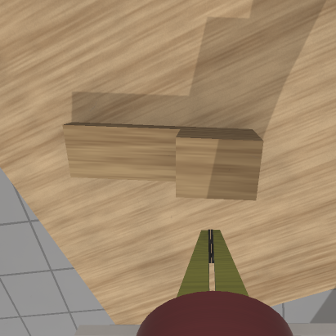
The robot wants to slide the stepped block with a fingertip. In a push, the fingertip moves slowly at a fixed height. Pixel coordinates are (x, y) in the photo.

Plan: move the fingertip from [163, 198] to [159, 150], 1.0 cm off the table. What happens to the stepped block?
It slides, and turns clockwise by about 30° (seen from above).
